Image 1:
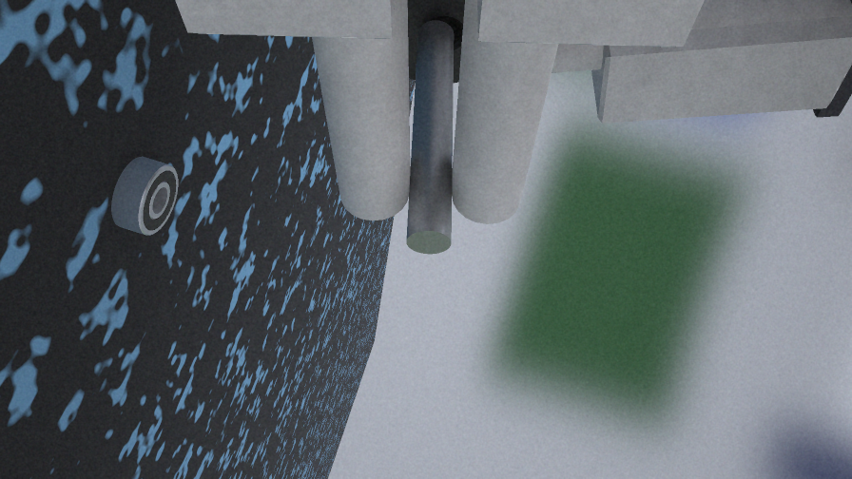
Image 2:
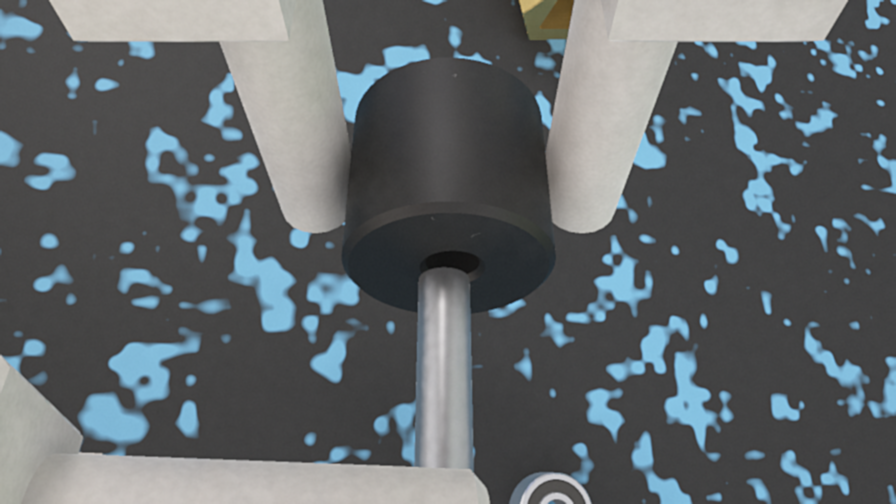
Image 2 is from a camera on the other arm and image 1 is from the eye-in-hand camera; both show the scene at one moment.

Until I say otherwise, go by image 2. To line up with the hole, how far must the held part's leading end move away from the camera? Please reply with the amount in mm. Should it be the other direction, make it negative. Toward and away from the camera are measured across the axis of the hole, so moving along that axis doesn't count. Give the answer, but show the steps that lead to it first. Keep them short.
Image 2: tip at (444, 280), hole at (452, 268)
Image 1: tip at (435, 34), hole at (443, 34)
Let g be the gap along the axis, d the offset away from image 2's camera, and s the offset to the right in image 2
s ≈ -1.2 mm
In image 2 it looks 1.8 mm out along the axis: 0.86 g + 0.51 d = 1.8
In image 1 it looks -1.5 mm across the axis (right is positive): -0.99 d + 0.14 s = -1.5
Solving: g = 1.3 mm, d = 1.3 mm
Final answer: -1.3
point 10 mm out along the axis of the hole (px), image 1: (442, 69)
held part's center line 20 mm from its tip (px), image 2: (443, 418)
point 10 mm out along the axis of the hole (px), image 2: (452, 332)
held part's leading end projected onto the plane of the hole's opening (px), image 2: (444, 272)
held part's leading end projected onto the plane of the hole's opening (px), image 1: (436, 30)
